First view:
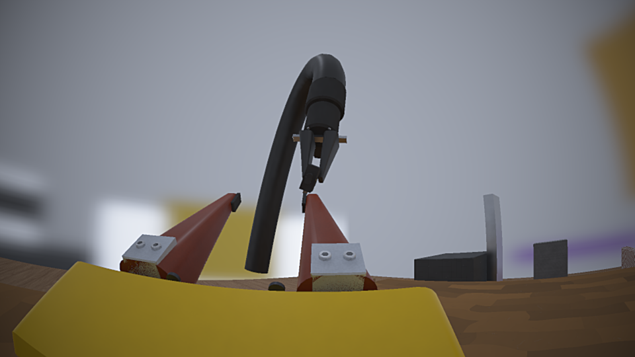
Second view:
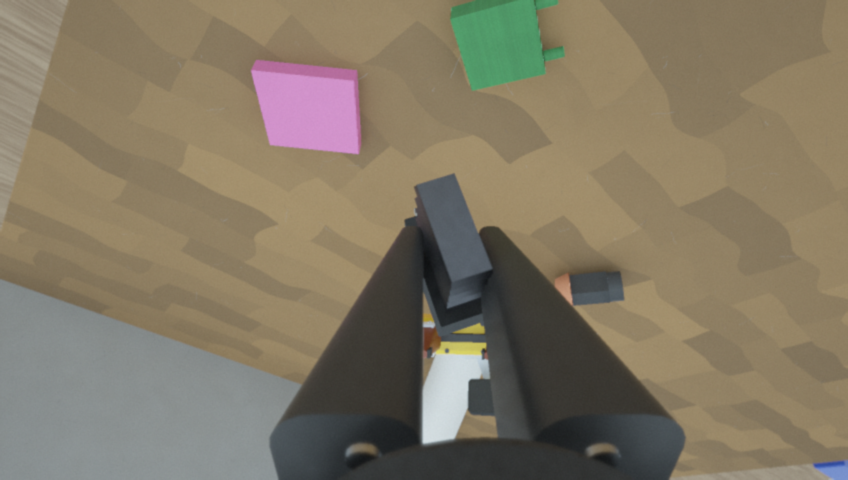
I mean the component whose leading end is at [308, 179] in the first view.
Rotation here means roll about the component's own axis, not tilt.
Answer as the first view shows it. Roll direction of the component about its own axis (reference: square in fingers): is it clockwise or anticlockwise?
Clockwise
